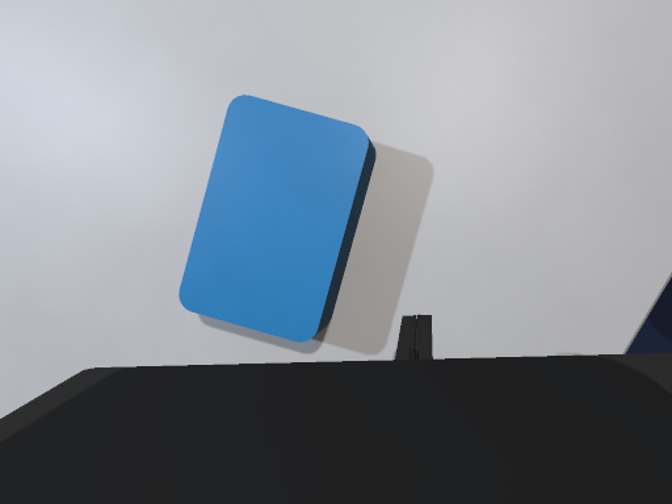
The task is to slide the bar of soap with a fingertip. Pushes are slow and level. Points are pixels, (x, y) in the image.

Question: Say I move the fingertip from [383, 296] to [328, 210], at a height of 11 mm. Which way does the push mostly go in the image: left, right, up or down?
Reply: up

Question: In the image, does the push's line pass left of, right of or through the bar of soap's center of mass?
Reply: Right of it

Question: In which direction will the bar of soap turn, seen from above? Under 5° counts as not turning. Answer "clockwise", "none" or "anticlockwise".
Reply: anticlockwise
